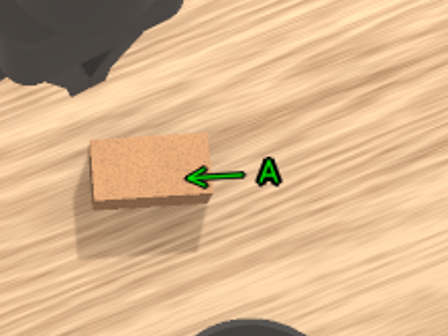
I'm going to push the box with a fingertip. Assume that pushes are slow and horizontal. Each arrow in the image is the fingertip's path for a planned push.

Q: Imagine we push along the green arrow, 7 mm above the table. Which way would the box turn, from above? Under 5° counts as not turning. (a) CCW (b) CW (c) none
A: c
